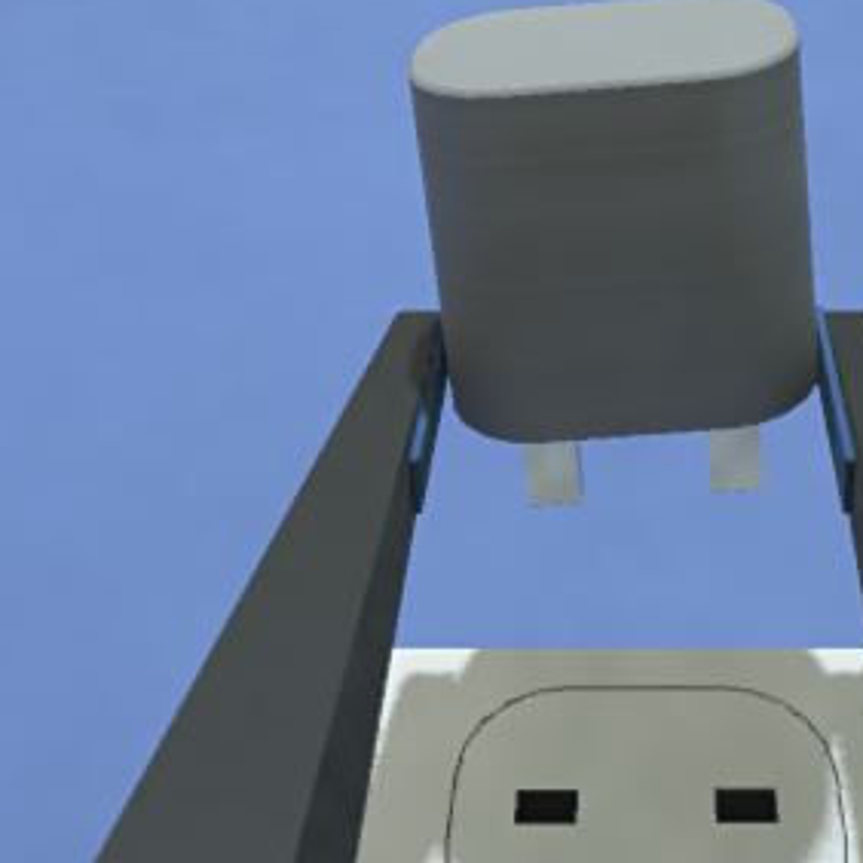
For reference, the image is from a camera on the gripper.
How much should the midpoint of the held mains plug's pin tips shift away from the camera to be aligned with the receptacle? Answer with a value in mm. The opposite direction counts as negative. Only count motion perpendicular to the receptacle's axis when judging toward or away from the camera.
-25
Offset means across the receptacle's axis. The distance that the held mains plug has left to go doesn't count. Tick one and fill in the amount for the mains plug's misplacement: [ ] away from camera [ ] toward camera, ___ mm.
Away from camera, 25 mm
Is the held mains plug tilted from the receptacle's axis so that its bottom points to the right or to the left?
Right
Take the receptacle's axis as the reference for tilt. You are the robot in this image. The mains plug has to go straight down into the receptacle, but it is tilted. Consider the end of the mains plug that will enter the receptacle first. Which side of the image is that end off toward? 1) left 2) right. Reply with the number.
2
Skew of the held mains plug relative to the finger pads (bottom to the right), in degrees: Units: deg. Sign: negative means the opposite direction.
5
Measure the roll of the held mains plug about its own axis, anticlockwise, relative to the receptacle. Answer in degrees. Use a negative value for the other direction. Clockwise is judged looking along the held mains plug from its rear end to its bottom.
0
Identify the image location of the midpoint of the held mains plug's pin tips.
(647,489)
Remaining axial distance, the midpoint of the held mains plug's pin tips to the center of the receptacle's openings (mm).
22 mm
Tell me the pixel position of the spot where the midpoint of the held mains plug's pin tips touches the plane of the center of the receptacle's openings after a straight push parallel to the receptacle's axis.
(646,637)
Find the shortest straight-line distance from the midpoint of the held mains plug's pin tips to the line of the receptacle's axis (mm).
25 mm
